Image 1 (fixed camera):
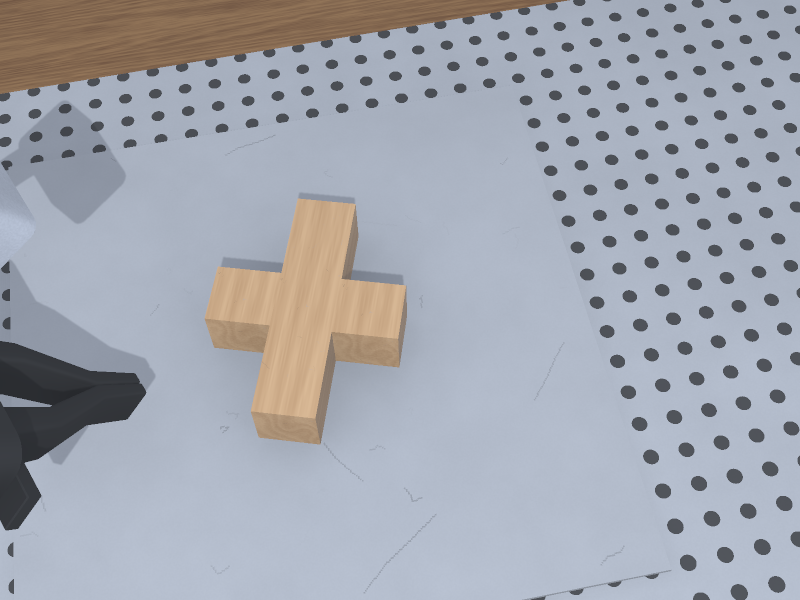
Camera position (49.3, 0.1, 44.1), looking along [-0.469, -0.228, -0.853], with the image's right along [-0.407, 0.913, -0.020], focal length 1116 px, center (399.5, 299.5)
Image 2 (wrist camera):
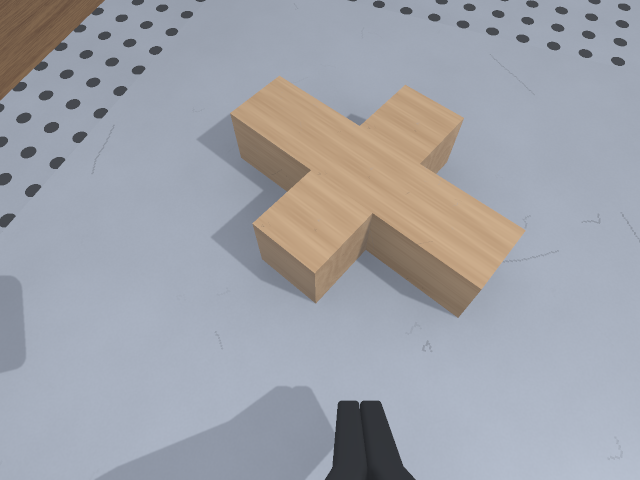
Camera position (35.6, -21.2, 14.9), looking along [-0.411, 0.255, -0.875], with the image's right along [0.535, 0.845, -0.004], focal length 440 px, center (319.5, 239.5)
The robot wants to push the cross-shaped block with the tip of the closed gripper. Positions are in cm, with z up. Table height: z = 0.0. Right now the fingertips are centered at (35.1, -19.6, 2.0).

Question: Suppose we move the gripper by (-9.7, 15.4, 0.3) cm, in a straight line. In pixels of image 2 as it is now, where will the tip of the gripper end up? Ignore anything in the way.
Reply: (518, 28)

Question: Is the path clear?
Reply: No.

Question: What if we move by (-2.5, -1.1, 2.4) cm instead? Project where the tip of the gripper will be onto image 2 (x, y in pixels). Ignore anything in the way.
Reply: (270, 350)
